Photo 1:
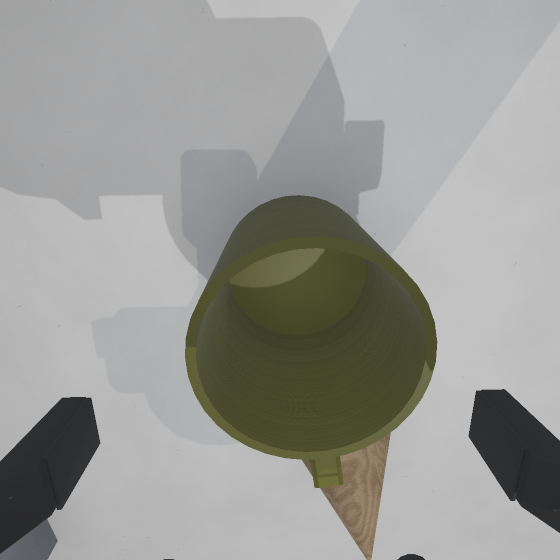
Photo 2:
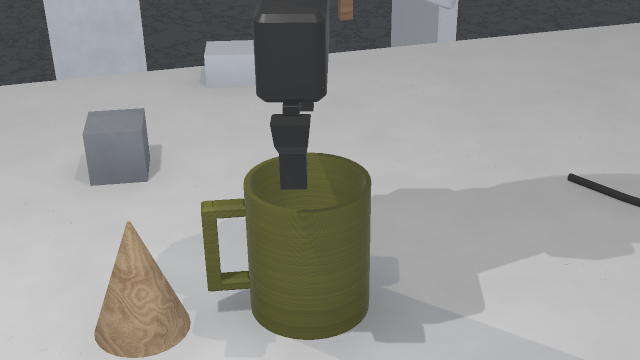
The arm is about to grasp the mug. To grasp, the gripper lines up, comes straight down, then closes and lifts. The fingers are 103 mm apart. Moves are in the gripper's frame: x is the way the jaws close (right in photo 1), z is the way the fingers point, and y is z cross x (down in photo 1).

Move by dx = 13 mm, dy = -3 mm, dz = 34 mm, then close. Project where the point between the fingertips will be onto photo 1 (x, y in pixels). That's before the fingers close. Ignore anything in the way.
(319, 344)

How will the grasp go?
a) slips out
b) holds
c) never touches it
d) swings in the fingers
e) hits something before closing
b

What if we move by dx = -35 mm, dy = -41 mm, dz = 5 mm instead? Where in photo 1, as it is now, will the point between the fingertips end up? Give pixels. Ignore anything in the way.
(142, 270)

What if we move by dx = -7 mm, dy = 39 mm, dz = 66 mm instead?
(266, 393)

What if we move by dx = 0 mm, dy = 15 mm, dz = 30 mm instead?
(283, 397)

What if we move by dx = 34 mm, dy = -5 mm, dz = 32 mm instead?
(379, 341)
